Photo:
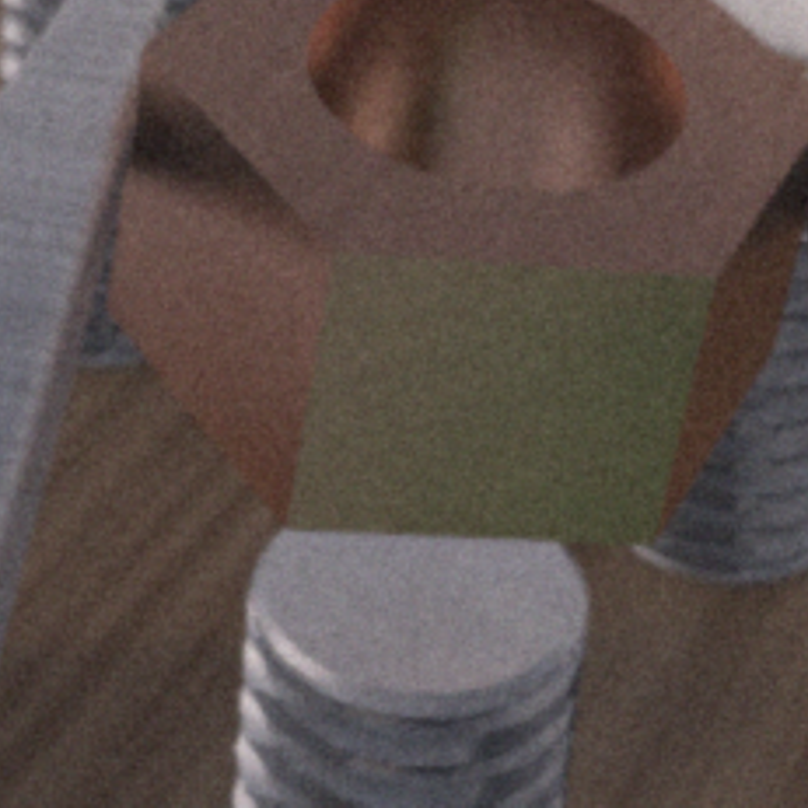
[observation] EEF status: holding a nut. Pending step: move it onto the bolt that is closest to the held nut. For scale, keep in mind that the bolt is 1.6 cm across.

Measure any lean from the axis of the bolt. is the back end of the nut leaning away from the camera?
no
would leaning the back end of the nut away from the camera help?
yes
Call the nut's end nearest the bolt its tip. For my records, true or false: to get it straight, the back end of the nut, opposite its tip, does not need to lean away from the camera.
False
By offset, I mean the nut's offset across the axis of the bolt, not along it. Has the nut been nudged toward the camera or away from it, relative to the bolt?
Toward it
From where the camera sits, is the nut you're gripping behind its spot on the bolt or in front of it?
In front
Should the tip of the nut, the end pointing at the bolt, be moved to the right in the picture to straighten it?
Yes
